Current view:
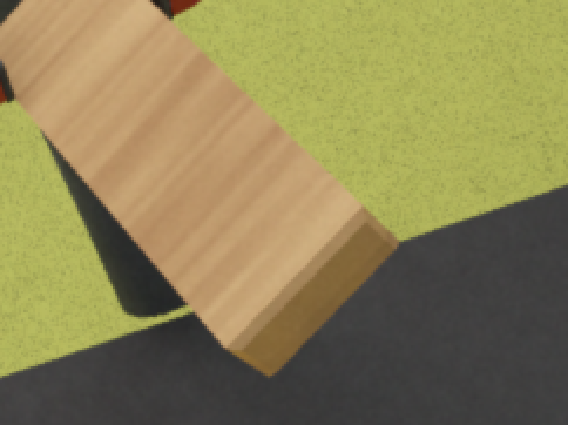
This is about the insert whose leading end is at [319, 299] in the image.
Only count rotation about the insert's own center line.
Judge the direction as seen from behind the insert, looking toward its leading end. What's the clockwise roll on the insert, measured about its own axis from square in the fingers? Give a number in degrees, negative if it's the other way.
26
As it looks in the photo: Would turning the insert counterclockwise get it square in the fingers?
No
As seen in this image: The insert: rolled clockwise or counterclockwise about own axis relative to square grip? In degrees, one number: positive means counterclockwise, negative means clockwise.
26
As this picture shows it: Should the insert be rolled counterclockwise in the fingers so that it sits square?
No
